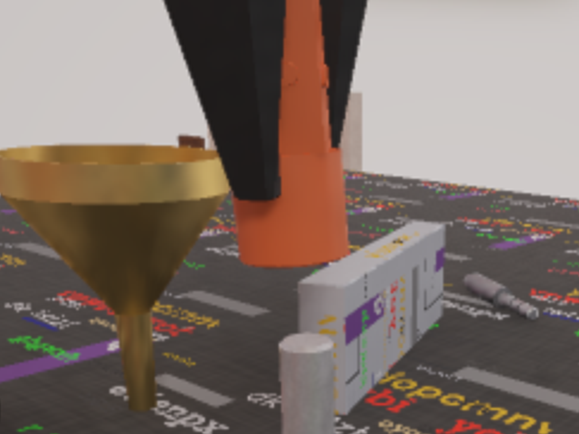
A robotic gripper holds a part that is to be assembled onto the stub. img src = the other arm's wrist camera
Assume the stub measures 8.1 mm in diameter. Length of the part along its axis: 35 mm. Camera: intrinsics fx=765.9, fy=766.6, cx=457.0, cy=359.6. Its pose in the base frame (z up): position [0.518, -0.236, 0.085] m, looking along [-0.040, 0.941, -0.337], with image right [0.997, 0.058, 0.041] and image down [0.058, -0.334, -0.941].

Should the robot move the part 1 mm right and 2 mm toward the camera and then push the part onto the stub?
Not yet. Tilt the part's upper end 3.8 degrees right, pivoting on its lower end. Then make that move, and guide it straight on.

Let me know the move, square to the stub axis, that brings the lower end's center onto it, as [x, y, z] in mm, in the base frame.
[1.8, -1.9, 0.0]

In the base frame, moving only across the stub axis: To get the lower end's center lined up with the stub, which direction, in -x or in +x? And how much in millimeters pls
+x, 2 mm

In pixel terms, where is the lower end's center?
[295, 256]

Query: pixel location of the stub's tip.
[306, 340]

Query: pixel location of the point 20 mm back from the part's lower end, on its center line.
[281, 114]

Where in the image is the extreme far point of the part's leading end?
[295, 247]

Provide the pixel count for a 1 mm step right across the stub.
6.8

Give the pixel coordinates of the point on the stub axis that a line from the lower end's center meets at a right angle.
[304, 260]

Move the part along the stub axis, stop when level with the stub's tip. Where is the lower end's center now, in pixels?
[297, 335]

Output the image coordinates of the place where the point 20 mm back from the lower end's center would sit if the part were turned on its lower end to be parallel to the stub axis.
[291, 114]
